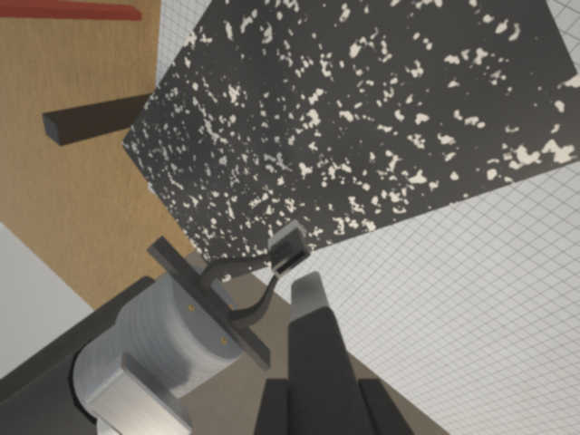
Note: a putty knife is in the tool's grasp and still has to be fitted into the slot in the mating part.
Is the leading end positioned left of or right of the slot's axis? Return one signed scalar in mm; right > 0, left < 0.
+7.1
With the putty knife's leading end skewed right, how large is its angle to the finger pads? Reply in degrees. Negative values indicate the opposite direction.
0
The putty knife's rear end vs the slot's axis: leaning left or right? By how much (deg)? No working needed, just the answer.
left, 2 deg
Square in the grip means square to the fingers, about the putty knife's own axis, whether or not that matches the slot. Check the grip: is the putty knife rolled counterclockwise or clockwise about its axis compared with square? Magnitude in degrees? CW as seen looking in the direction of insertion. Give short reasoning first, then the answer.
Across its leading end, its midline runs from [294, 281] to [315, 271]
Square in the fingers, that would run from [293, 276] to [316, 276]
So it's rolled about 27° counterclockwise
Answer: counterclockwise, 27 deg
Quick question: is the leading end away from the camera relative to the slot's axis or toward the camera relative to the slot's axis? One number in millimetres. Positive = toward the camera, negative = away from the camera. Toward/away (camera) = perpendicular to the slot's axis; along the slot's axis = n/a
-10.2
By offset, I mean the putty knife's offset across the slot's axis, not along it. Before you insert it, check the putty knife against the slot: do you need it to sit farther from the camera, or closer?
Closer
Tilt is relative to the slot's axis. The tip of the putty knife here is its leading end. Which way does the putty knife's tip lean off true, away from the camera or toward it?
Away
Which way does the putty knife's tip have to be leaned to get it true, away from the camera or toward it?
Toward
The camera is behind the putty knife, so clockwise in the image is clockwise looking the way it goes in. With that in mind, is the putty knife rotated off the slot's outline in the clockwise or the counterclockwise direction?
It's rotated off in the clockwise direction.
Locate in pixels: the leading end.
[304, 276]
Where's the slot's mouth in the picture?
[290, 262]
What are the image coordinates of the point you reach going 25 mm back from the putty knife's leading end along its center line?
[307, 290]
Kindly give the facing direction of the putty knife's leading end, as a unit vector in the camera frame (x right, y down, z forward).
[0.00, -0.14, 0.99]
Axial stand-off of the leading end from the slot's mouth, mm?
4.3 mm
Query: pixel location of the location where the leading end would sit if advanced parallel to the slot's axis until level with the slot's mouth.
[304, 273]
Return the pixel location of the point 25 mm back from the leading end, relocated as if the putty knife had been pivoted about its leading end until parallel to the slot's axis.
[310, 295]
